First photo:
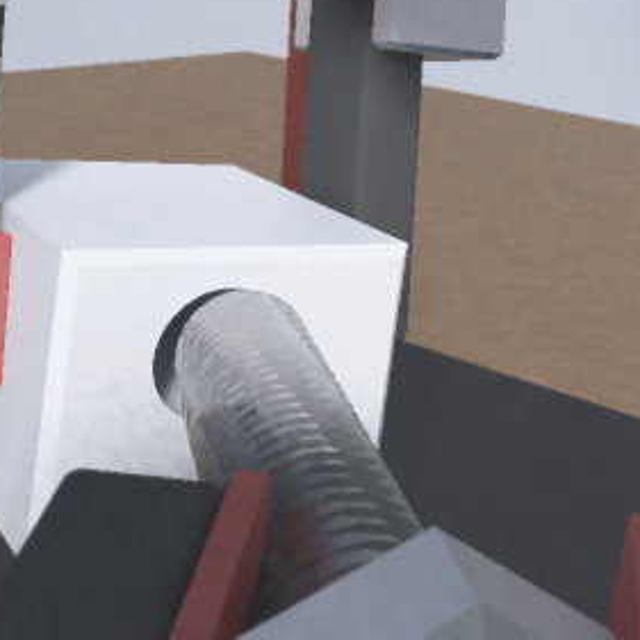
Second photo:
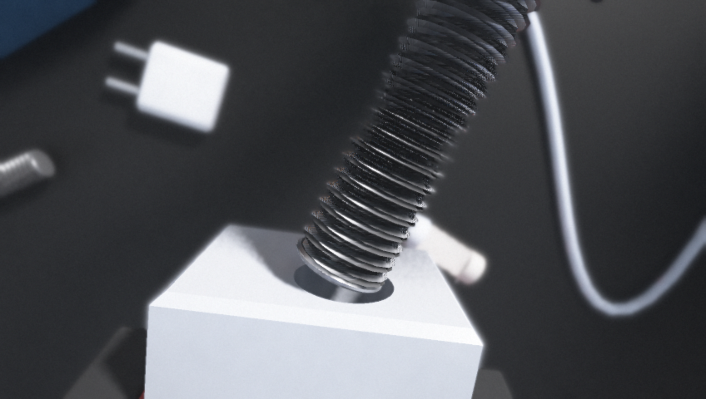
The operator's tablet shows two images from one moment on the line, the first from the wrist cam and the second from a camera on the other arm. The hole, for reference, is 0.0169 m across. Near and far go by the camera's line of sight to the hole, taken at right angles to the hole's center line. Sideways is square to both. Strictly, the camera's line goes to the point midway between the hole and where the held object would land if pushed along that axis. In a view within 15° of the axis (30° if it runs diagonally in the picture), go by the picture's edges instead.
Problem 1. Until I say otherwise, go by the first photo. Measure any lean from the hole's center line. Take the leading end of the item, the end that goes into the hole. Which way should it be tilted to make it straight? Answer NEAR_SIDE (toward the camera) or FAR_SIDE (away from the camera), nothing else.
NEAR_SIDE

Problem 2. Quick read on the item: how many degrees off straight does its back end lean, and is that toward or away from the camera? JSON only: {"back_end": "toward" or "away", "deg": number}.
{"back_end": "toward", "deg": 16}

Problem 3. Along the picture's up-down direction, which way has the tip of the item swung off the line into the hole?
Upward

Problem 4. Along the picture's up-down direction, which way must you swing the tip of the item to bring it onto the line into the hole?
Downward

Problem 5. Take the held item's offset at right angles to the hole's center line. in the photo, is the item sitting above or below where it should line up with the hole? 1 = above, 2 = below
1
